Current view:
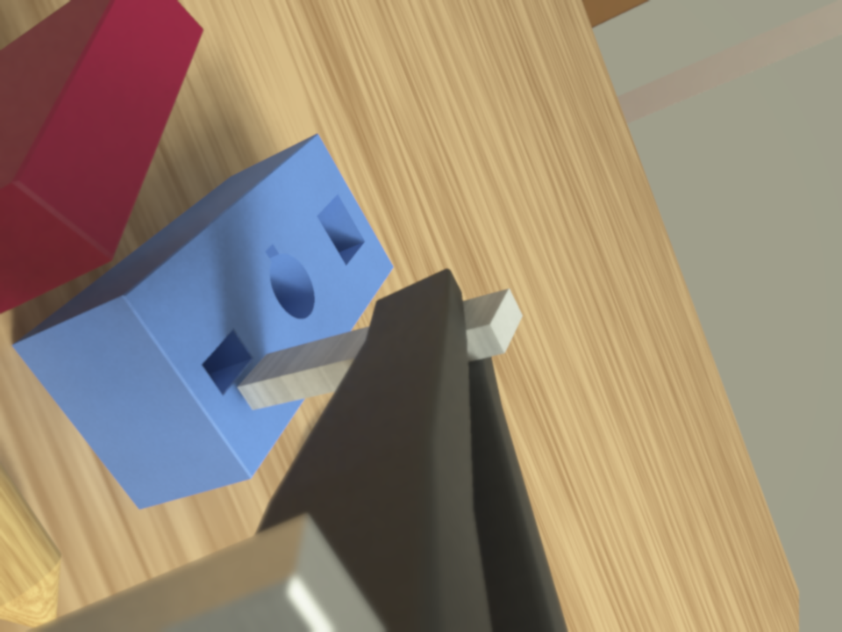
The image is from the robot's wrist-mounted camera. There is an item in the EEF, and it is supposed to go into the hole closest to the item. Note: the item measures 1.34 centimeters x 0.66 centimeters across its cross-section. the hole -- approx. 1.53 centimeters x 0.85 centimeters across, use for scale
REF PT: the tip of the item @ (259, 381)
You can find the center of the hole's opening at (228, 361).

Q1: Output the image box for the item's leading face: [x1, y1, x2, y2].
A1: [237, 353, 280, 410]
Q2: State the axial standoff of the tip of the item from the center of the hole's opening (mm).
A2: 4 mm
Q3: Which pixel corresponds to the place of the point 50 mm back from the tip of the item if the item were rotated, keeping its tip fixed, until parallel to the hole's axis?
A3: (443, 318)
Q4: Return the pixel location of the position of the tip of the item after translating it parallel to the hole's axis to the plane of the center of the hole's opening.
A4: (248, 385)
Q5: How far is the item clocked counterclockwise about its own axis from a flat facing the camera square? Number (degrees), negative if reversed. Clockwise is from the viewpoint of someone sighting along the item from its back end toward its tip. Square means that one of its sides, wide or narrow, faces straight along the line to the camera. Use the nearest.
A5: 26.7
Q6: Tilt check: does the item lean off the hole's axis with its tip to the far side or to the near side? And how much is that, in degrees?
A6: Far side, 4.3 deg
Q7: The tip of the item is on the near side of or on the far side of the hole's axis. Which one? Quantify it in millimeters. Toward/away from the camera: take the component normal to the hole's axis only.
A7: Far side, 4 mm
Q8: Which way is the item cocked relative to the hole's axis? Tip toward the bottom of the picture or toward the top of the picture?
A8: Up
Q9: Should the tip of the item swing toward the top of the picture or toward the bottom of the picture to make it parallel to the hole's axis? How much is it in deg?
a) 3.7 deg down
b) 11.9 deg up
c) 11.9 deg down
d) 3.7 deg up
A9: a
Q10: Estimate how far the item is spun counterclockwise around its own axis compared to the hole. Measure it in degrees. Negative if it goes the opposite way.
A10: 0.7
